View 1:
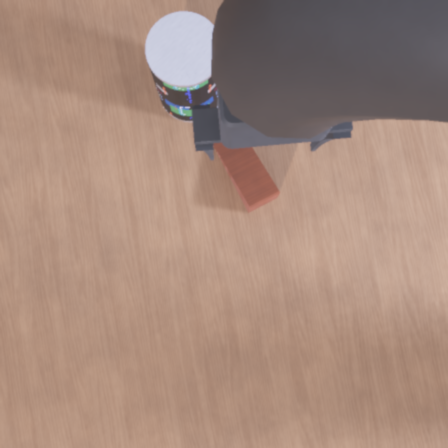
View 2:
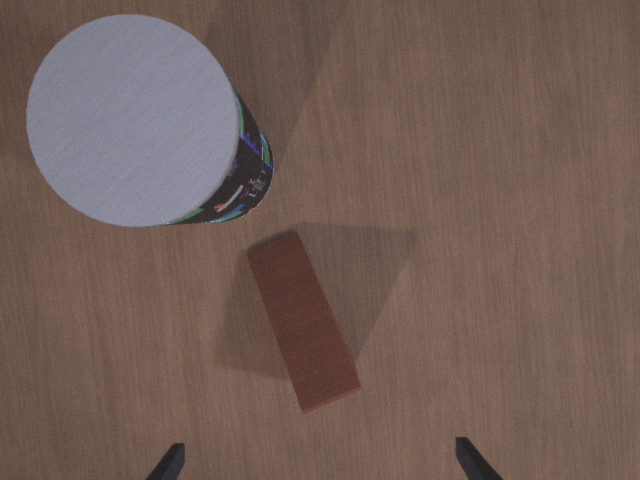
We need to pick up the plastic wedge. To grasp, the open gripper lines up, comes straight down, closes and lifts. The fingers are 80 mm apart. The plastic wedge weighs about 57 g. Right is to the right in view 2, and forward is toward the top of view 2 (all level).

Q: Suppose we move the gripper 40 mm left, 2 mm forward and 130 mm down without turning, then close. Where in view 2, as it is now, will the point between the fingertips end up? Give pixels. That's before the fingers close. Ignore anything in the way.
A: [251, 329]

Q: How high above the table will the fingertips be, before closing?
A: 6 mm

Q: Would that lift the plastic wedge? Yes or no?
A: No

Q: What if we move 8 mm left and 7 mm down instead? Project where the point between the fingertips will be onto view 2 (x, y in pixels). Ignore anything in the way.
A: [294, 437]

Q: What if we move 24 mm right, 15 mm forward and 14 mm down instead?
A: [394, 381]
